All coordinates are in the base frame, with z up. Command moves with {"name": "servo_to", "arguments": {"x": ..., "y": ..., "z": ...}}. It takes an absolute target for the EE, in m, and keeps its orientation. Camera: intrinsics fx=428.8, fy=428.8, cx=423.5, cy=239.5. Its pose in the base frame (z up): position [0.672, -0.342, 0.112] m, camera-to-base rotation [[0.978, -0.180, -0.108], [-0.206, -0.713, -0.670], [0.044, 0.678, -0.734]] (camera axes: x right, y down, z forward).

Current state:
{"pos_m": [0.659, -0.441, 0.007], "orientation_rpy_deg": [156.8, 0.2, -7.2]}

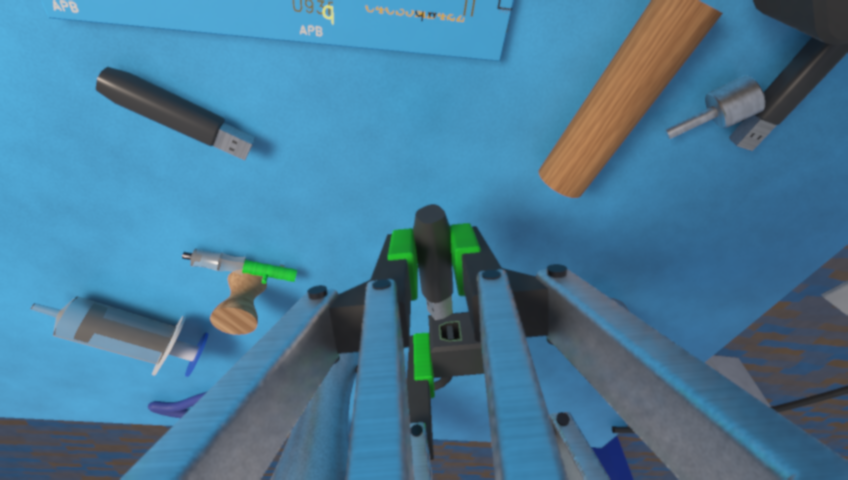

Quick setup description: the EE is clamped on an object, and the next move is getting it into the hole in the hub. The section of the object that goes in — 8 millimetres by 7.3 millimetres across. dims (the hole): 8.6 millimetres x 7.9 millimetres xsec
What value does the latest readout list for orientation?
[156.8, 0.2, -7.2]

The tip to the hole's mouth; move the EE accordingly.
{"name": "servo_to", "arguments": {"x": 0.661, "y": -0.457, "z": 0.006}}

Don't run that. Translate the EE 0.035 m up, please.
{"name": "servo_to", "arguments": {"x": 0.659, "y": -0.441, "z": 0.042}}
